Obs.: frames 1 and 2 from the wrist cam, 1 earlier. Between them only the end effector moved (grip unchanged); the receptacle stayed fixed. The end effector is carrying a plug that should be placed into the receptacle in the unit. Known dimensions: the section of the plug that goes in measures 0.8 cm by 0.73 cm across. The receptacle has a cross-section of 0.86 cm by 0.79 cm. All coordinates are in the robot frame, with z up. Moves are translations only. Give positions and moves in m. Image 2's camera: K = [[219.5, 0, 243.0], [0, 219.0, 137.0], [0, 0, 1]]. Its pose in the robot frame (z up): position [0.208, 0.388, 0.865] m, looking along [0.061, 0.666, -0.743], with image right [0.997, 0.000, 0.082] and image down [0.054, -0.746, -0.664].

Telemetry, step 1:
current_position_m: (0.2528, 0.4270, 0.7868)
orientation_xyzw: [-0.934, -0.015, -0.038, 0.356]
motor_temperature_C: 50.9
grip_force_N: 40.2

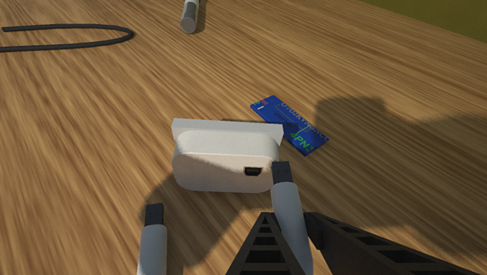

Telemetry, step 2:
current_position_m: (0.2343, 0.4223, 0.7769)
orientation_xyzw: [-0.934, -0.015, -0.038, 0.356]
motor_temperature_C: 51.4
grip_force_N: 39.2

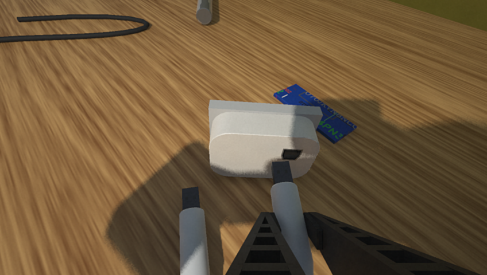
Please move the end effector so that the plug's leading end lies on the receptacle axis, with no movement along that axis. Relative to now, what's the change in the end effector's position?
(0.0068, 0.0000, -0.0004)

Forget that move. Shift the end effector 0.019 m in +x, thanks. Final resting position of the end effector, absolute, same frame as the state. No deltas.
(0.2533, 0.4223, 0.7769)

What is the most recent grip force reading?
39.2 N

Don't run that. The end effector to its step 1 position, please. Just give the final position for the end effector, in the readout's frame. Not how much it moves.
(0.2528, 0.4270, 0.7868)
